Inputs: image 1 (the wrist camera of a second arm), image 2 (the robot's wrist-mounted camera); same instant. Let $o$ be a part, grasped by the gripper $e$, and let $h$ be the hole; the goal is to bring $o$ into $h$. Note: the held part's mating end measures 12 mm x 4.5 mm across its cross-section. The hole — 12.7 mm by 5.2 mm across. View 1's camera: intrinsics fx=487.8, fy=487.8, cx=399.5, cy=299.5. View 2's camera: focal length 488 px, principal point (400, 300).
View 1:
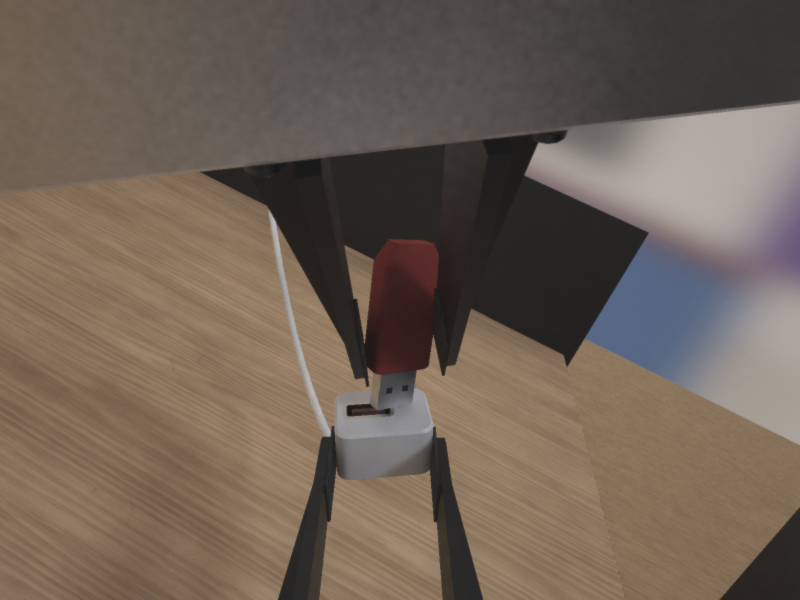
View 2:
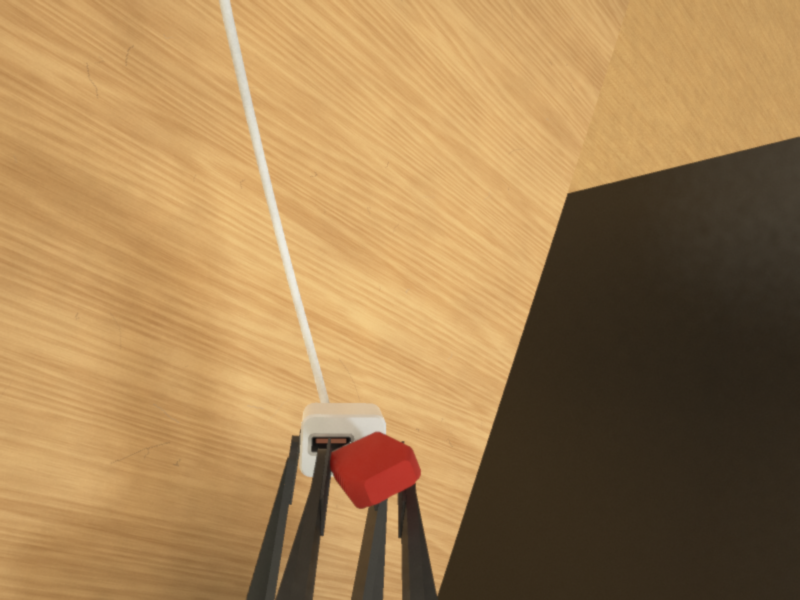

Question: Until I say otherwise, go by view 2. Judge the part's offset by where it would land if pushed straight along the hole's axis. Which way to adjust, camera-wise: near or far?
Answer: Near.
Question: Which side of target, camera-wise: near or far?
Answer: Far.
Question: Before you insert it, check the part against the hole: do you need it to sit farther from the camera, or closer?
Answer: Closer
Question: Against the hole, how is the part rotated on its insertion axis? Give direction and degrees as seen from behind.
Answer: Anticlockwise 23°
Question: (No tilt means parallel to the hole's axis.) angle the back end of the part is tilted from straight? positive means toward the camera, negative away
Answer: +9°
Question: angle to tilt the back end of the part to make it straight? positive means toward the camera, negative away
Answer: -9°
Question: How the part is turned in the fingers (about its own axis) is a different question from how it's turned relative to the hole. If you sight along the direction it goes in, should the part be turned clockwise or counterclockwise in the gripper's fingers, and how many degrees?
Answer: Clockwise, 25 degrees
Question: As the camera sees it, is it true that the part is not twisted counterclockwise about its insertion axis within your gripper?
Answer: No
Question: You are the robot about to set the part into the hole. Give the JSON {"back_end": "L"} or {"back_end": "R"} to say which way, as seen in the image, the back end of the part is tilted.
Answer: {"back_end": "R"}
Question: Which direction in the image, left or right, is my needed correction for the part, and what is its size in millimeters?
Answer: Left, 6 mm
